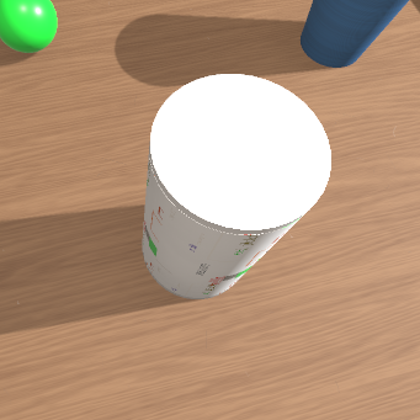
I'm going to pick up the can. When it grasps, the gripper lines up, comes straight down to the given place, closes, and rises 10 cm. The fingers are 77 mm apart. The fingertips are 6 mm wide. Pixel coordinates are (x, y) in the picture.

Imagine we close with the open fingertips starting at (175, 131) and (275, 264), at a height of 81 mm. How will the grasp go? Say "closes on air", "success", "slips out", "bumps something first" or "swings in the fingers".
success
